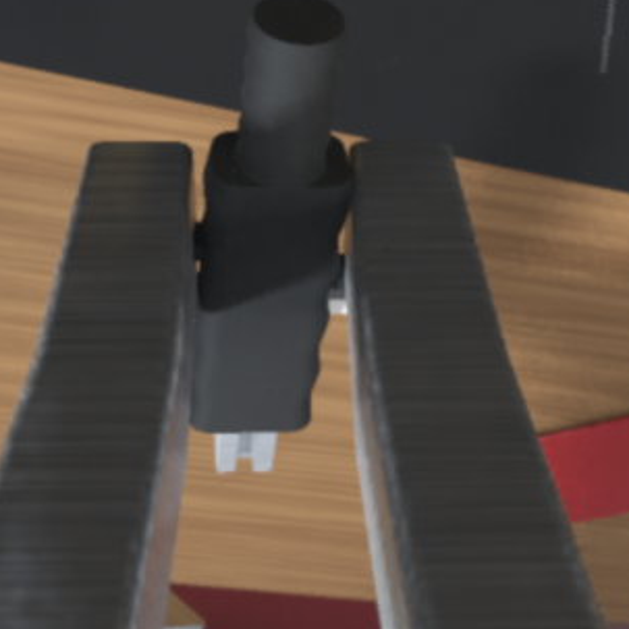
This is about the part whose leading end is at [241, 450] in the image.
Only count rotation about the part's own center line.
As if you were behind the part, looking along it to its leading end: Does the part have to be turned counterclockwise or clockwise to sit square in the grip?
clockwise
